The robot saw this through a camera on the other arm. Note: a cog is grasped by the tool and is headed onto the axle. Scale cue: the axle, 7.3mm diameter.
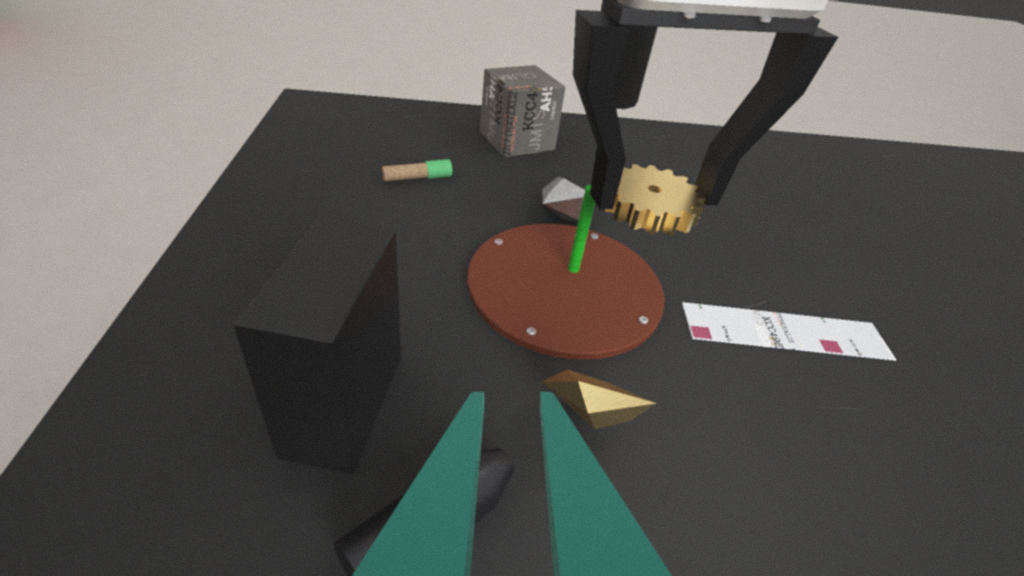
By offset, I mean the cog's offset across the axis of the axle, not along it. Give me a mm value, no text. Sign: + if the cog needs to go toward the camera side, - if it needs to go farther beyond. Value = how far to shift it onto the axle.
-22
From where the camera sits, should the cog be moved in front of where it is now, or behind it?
behind
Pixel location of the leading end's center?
(648, 207)
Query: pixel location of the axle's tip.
(592, 188)
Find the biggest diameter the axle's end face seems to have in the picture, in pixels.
13 px
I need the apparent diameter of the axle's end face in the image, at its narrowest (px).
6 px
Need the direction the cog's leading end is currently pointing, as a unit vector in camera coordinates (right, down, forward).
[-0.10, 0.75, 0.65]
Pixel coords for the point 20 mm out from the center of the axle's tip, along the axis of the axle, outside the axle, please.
(599, 156)
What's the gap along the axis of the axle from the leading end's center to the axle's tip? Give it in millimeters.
9 mm
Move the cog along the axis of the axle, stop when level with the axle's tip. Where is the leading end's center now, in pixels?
(644, 221)
